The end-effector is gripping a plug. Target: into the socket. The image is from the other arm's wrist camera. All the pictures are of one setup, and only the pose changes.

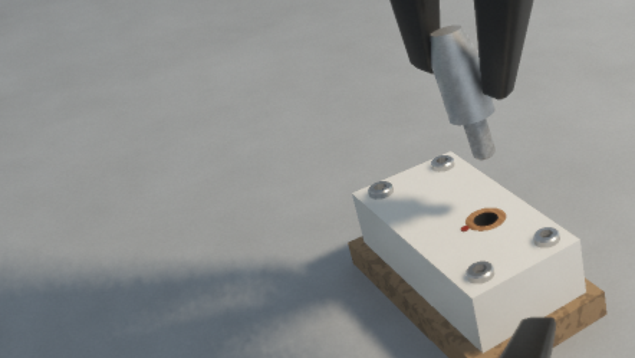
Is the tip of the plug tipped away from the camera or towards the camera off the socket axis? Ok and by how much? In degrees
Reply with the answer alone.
Towards, 6°

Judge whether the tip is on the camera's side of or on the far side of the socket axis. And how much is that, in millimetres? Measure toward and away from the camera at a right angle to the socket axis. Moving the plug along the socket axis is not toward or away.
Far side, 3.7 mm

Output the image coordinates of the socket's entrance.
[485, 219]

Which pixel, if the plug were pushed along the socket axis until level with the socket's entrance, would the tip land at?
[494, 209]

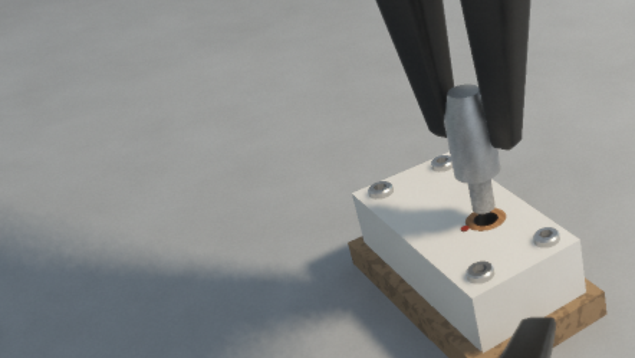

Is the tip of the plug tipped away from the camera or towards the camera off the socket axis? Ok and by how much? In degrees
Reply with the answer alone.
0°

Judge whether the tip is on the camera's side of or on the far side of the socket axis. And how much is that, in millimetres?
0.0 mm

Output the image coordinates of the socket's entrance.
[485, 219]

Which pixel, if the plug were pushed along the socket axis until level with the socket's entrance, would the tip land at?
[485, 219]
